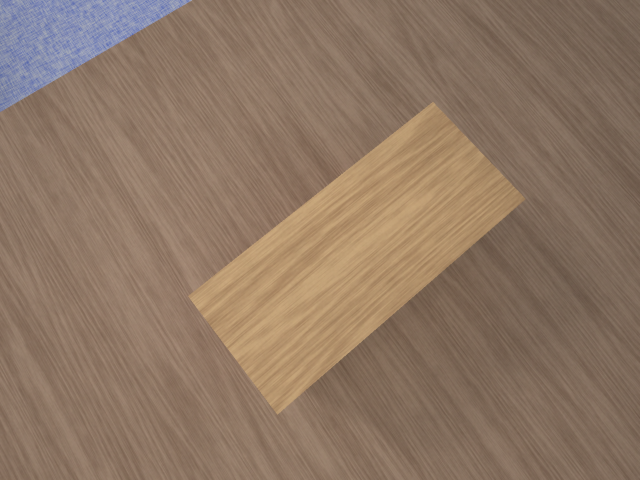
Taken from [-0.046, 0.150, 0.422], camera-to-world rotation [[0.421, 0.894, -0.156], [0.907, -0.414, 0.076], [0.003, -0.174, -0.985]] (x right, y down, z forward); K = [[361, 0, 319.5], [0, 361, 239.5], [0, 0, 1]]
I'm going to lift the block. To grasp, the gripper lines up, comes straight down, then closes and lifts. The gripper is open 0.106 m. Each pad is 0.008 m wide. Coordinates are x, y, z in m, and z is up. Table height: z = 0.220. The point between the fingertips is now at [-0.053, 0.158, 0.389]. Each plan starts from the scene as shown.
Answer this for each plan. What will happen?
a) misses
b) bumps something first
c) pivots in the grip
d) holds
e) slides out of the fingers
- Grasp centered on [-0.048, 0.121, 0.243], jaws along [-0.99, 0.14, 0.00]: d
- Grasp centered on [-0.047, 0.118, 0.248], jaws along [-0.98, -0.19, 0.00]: d
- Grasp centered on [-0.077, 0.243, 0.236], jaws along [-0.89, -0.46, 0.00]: e
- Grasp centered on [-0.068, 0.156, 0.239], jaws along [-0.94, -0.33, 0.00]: d
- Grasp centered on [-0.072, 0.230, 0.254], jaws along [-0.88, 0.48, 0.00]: e
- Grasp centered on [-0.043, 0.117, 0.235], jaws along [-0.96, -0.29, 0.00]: d
